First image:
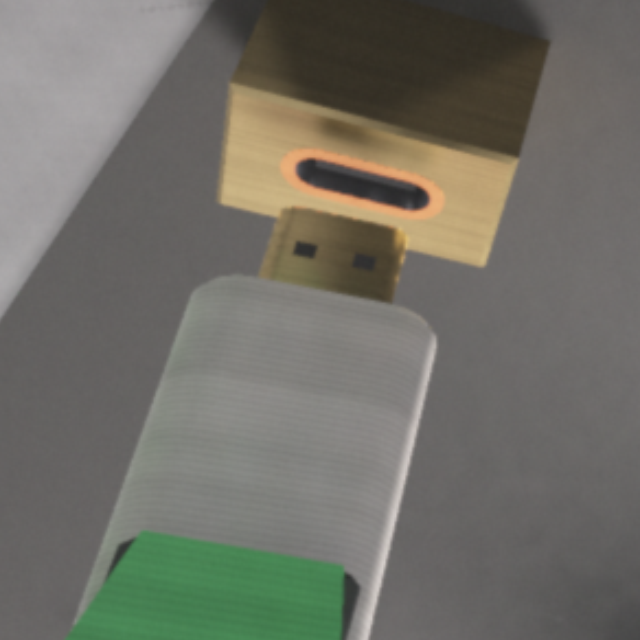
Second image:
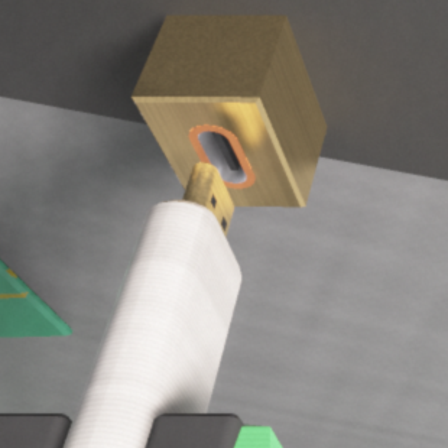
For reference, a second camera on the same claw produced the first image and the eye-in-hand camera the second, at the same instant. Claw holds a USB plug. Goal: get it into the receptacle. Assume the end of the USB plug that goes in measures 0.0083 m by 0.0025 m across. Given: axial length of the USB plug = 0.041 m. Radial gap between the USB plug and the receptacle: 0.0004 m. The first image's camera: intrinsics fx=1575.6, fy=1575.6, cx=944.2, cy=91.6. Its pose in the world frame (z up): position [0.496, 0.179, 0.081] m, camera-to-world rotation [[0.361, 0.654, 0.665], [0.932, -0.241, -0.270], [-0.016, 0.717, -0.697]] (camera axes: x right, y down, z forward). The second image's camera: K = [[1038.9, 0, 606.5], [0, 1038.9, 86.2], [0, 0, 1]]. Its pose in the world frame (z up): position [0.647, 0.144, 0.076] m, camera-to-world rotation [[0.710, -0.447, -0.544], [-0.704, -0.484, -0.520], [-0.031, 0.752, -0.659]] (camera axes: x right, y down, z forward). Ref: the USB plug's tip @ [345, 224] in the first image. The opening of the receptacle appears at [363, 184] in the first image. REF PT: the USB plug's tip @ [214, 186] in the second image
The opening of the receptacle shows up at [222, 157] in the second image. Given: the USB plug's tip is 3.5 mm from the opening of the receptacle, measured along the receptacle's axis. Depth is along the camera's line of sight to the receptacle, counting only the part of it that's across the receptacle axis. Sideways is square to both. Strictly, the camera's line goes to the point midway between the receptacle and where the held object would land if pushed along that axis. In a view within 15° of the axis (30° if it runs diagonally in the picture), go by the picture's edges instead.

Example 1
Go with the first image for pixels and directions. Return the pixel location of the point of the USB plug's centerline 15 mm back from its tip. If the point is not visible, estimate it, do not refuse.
[284, 428]
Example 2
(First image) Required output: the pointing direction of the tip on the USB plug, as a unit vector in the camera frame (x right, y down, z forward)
[-0.01, -0.76, 0.65]
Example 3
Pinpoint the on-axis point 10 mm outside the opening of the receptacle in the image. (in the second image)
[194, 239]
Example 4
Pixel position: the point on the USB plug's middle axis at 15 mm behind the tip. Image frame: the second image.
[175, 315]
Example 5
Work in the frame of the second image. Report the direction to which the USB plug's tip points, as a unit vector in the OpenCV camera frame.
[-0.02, -0.72, 0.69]
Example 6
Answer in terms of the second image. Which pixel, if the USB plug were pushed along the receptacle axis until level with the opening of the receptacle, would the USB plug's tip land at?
[223, 159]
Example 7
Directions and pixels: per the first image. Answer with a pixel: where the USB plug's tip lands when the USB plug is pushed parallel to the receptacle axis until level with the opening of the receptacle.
[359, 183]
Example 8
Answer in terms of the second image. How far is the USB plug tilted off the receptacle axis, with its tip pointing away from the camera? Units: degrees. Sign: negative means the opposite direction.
+4
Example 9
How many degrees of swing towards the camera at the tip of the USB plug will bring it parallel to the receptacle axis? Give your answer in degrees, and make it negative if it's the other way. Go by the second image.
+4
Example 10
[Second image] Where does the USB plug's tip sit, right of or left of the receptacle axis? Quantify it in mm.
0.1 mm right
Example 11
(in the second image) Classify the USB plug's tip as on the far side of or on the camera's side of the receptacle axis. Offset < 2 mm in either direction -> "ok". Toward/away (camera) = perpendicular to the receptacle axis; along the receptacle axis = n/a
ok
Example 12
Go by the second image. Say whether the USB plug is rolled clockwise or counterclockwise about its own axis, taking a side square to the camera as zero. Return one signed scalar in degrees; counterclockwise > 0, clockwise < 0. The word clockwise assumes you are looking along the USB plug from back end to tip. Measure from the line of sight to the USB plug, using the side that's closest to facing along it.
+26
